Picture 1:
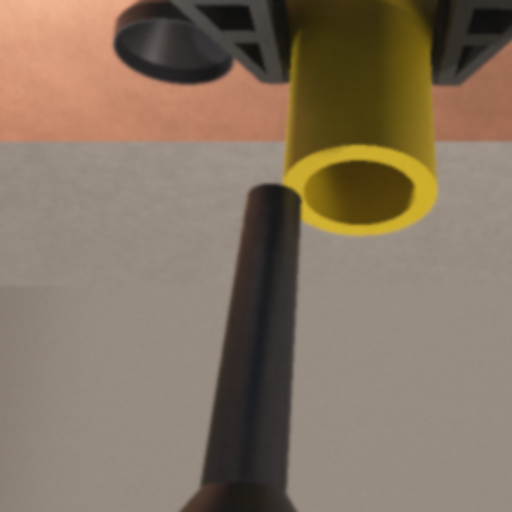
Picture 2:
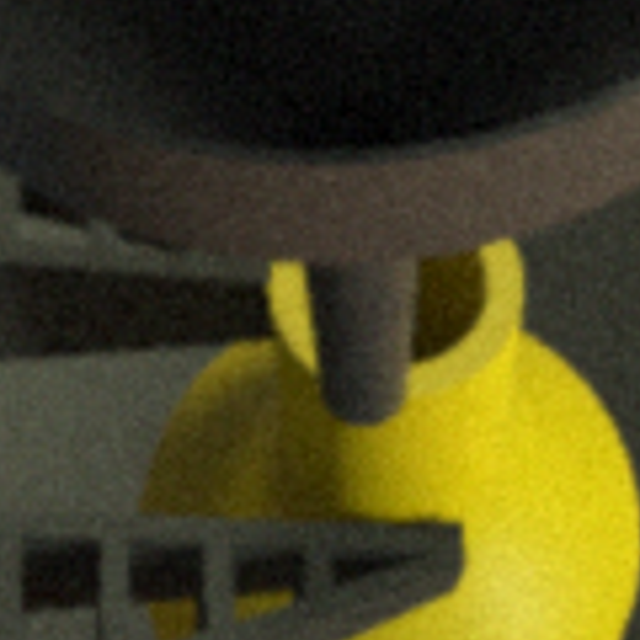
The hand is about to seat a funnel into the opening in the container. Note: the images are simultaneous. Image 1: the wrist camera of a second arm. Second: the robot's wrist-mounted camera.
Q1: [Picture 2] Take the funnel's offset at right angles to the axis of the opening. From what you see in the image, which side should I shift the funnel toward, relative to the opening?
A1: The right
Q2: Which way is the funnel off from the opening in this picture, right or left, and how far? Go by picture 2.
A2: Left, 3.0 mm
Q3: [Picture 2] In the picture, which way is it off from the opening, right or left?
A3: left
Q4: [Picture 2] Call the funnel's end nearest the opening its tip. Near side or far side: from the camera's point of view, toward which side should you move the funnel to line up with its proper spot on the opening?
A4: Far side
